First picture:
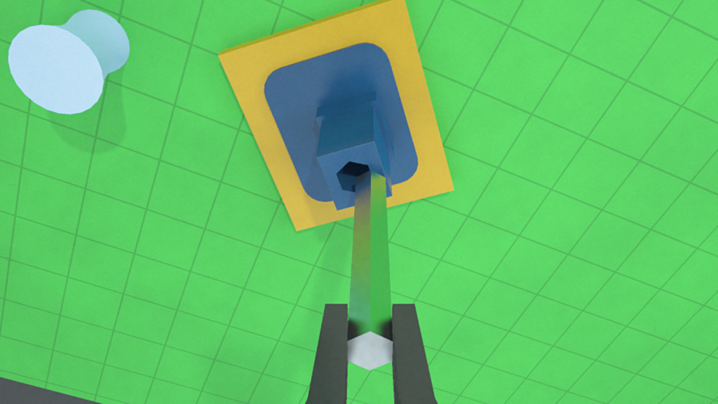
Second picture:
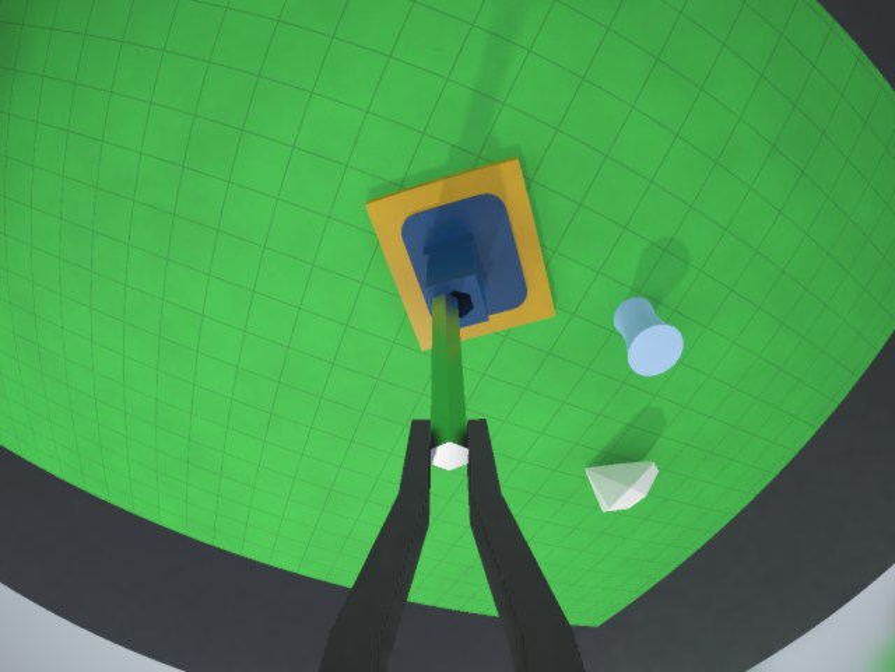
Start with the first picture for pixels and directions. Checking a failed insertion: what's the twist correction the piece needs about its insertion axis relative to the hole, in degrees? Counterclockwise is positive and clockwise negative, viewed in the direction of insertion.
17°
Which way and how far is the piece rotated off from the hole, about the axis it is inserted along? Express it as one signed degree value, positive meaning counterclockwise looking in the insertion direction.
-17°
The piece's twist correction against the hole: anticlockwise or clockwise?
The twist correction is anticlockwise.
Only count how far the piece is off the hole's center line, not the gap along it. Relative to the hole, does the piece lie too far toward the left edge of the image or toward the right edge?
It lies too far toward the right edge.
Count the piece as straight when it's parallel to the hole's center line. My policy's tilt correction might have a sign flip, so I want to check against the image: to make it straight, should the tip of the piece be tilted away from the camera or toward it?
The tip should be tilted toward the camera.
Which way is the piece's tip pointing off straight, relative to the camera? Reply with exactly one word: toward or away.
away
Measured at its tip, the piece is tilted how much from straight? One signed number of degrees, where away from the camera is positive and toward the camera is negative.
+2°
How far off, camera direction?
1.5 mm too far from the camera.
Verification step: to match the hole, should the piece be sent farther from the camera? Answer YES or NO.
NO
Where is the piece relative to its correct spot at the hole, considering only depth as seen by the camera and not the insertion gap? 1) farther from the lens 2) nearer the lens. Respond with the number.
1
